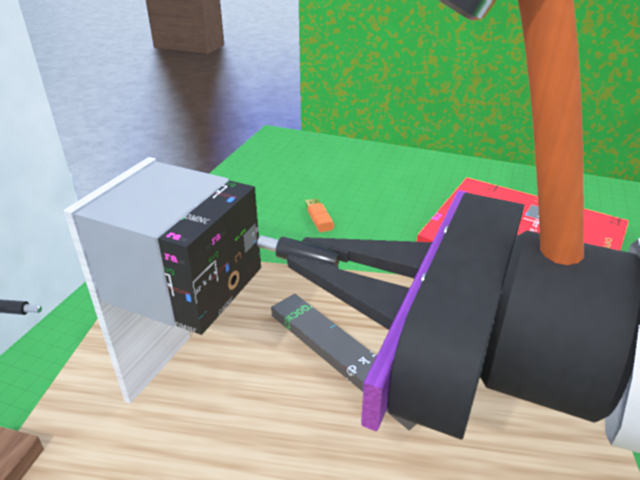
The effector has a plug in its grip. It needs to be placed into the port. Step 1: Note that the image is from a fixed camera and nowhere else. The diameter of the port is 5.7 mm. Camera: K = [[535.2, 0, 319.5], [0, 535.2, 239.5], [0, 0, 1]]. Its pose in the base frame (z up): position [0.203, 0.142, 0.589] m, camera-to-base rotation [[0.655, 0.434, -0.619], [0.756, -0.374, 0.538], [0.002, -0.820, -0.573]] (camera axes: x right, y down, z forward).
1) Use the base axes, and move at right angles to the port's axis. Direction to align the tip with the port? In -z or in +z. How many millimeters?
25.3 mm -z
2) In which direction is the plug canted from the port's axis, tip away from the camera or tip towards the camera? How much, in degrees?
0.0°
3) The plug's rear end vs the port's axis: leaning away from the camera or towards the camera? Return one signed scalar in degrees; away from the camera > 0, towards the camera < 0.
0.0
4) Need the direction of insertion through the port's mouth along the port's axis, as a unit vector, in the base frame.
[-0.91, -0.42, 0.00]
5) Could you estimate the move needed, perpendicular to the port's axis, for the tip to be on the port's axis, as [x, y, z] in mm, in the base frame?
[1.3, -2.9, -25.3]
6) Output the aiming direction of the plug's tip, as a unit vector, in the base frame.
[-0.91, -0.42, 0.00]
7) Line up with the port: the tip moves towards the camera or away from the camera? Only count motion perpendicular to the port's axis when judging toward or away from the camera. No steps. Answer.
Away
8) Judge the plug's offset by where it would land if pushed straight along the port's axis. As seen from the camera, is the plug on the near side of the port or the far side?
near
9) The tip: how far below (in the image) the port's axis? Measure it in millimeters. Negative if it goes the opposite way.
-20.9
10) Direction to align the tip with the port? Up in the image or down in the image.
Down
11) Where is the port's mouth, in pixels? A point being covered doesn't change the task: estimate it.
[233, 280]
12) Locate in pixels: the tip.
[259, 240]
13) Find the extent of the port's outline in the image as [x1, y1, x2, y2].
[230, 274, 236, 285]
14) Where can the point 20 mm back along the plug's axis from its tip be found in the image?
[298, 251]
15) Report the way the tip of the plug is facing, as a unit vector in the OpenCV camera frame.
[-0.91, -0.24, 0.34]
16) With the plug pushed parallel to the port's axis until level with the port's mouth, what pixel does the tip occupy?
[232, 233]
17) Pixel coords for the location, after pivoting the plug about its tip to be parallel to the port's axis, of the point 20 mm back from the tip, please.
[298, 251]
